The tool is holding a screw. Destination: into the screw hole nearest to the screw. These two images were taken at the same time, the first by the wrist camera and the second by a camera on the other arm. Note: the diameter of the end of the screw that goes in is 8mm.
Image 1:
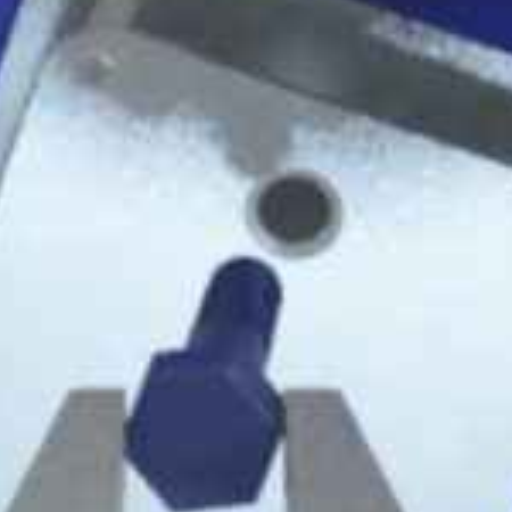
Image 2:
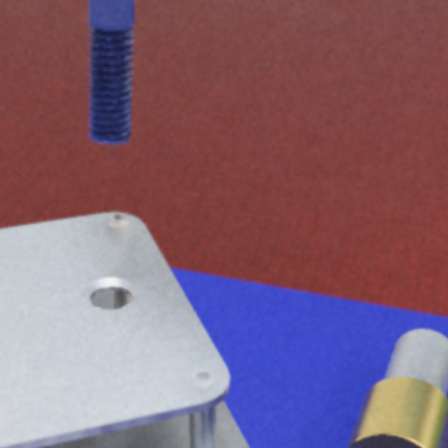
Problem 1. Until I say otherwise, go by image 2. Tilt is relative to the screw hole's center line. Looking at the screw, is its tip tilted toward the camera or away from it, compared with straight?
toward
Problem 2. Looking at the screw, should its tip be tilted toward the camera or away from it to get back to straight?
away
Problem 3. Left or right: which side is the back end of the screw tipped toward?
Right
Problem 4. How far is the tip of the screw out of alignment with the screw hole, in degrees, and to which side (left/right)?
5 degrees, left
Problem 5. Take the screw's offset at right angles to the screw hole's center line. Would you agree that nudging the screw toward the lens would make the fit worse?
No
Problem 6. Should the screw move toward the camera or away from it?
toward
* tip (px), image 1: x=245, y=290
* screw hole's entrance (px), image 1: x=293, y=214
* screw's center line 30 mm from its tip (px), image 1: x=211, y=403
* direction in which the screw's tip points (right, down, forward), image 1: [0.12, -0.12, 0.99]
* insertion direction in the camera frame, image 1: [0.07, -0.26, 0.96]
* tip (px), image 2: x=109, y=138
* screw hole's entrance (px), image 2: x=110, y=293
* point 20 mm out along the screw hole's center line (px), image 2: x=103, y=203
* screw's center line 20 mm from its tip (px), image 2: x=111, y=19
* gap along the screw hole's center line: 30 mm
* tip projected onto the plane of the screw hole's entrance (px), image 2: x=119, y=276
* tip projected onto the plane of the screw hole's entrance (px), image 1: x=258, y=173
